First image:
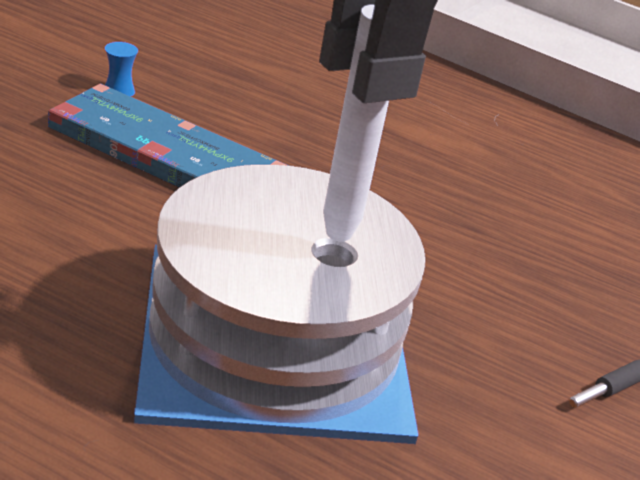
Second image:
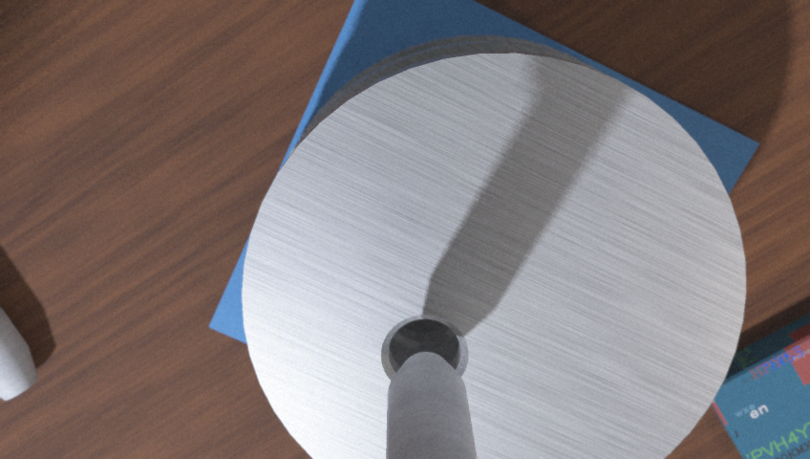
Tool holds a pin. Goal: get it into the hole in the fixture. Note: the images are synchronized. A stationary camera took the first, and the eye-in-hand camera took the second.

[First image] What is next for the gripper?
It's lined up and straight, so push it straight in.
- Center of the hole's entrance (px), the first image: (334, 252)
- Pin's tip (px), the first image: (338, 233)
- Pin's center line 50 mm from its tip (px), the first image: (365, 103)
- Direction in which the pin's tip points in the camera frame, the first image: [-0.16, 0.81, 0.56]
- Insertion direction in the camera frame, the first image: [-0.16, 0.81, 0.57]
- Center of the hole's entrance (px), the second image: (424, 355)
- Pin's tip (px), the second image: (425, 374)
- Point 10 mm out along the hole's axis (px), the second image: (425, 379)
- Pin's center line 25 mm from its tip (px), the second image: (430, 447)
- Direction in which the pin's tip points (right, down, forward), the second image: [0.00, -0.29, 0.96]
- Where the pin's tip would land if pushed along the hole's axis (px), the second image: (424, 356)
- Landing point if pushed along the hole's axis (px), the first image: (334, 252)
